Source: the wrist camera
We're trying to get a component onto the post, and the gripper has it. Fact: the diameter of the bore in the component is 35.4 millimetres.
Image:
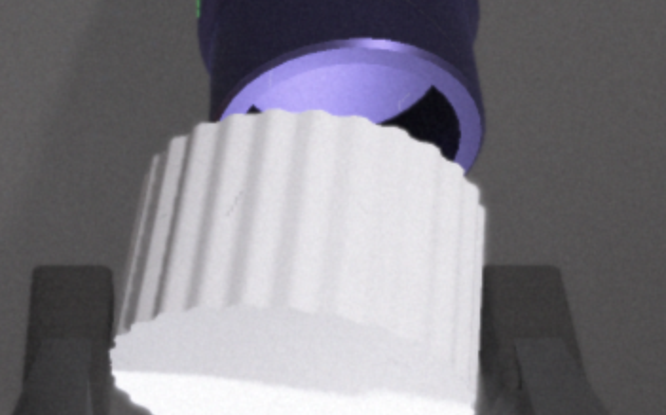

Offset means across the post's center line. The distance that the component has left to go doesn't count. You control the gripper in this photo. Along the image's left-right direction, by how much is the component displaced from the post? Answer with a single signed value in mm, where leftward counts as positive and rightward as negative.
+4.9 mm

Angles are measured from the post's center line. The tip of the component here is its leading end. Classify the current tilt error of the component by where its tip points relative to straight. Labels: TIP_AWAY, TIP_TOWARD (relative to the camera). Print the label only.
TIP_TOWARD

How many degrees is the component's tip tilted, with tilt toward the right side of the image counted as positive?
9°
